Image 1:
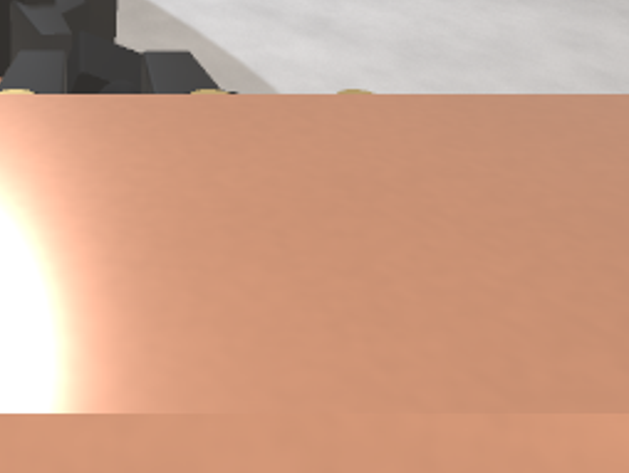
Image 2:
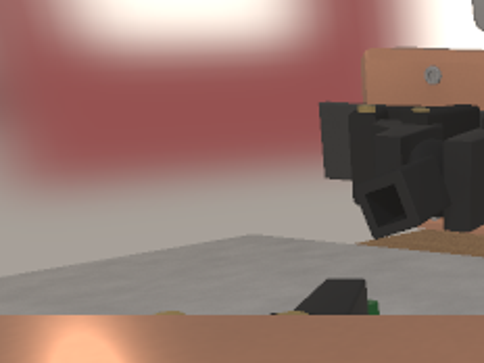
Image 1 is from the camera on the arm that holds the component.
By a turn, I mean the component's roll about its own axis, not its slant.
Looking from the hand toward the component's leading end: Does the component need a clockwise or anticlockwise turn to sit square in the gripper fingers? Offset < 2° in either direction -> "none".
anticlockwise
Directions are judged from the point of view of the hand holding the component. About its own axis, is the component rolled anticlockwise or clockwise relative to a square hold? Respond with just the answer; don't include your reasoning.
clockwise
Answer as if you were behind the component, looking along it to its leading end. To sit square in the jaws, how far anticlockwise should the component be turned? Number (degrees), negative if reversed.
+22
